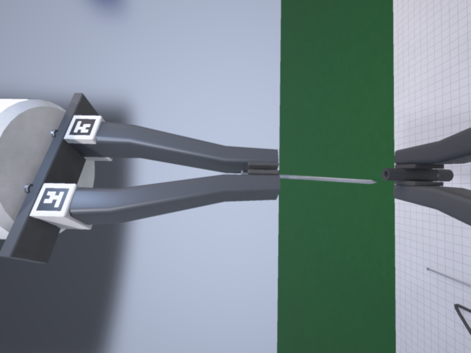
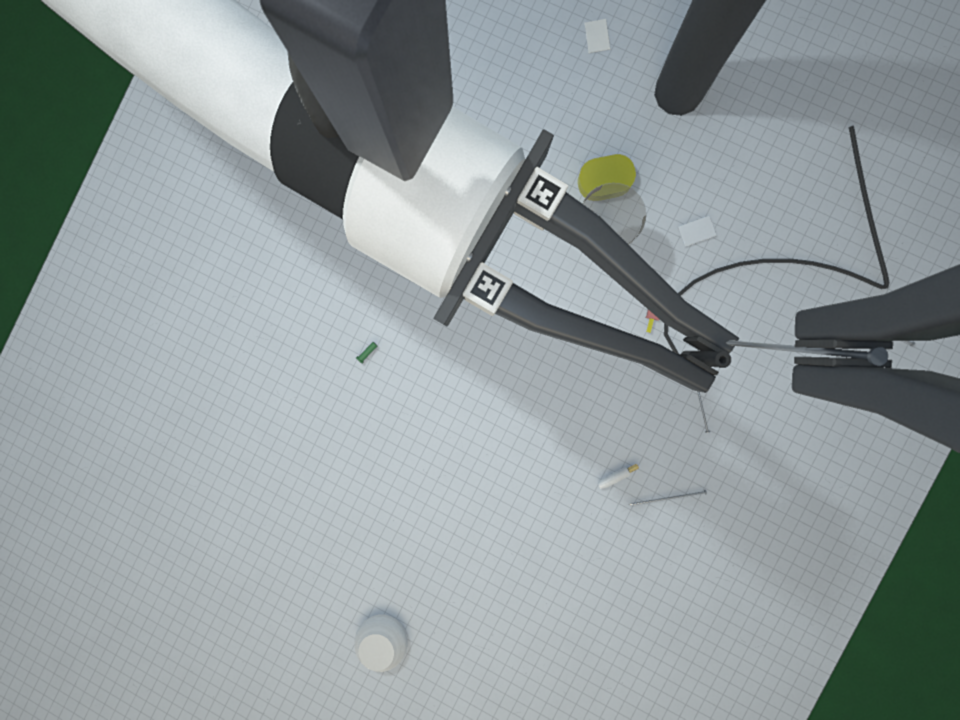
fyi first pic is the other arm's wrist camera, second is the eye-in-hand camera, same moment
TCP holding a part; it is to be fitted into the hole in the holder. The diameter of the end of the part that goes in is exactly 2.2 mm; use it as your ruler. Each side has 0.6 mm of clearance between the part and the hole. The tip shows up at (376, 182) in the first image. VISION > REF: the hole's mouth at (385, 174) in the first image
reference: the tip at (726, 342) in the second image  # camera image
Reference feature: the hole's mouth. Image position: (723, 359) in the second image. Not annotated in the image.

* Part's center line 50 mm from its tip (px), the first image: (287, 176)
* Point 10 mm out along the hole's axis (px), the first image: (368, 173)
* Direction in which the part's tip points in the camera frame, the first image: [1.00, 0.06, -0.04]
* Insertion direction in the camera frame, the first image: [1.00, 0.02, -0.01]
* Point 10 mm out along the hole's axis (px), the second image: (735, 360)
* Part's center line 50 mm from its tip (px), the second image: (808, 350)
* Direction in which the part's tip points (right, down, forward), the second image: [-0.01, -0.08, 1.00]
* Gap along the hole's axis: 9.3 mm
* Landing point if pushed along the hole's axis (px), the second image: (715, 342)
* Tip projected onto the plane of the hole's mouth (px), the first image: (393, 182)
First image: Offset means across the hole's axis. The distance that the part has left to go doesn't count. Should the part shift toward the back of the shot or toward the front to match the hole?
Toward the back
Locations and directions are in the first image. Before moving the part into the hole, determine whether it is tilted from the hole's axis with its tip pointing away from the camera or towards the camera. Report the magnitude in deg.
Towards, 1°
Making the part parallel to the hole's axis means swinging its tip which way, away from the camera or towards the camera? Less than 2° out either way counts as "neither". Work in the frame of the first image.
neither
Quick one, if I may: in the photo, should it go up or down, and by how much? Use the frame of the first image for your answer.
Up, 4.8 mm
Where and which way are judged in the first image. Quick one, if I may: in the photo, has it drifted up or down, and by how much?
Down, 4.8 mm
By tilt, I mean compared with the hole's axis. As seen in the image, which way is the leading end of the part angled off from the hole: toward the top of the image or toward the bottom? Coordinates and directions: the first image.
bottom
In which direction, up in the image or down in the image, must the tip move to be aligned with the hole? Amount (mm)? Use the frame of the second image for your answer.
Down, 7.5 mm
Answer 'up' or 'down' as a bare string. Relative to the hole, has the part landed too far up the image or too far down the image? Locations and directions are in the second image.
up
